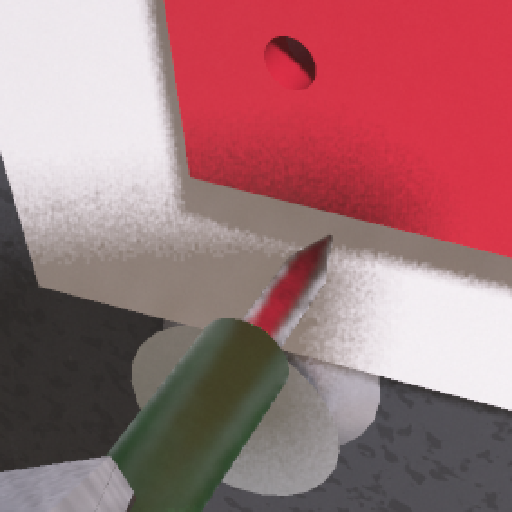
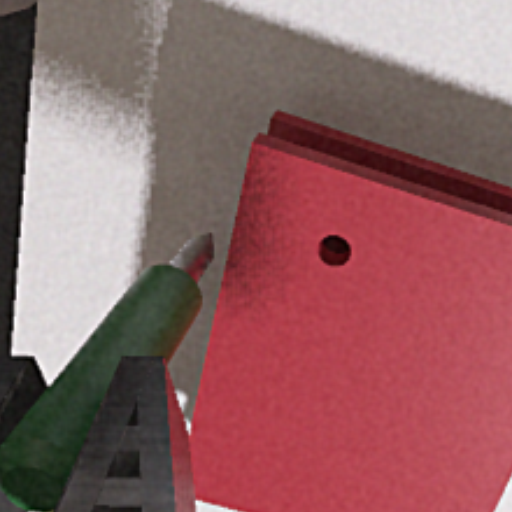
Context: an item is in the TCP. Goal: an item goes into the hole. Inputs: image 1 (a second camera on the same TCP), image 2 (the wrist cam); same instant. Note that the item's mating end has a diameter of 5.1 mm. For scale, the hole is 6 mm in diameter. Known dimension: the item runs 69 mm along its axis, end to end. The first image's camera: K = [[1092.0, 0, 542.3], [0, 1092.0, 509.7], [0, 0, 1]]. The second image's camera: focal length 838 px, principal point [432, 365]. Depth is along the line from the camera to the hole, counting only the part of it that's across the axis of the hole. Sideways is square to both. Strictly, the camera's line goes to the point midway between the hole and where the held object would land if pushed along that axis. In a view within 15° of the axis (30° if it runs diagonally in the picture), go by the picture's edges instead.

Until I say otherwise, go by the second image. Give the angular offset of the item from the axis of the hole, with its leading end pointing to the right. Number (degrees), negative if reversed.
0
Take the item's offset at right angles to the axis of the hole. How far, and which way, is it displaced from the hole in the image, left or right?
19.8 mm left
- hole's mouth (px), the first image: [290, 63]
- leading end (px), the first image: [330, 237]
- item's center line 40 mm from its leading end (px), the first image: [174, 456]
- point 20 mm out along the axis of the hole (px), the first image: [205, 152]
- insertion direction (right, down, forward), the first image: [0.25, -0.70, 0.67]
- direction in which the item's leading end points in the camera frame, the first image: [0.25, -0.70, 0.66]
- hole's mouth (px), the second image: [334, 251]
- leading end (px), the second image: [210, 234]
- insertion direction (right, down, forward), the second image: [0.03, -0.51, 0.86]
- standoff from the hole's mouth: 0.2 mm
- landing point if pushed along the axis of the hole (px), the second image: [211, 234]
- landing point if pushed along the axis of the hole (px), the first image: [330, 236]
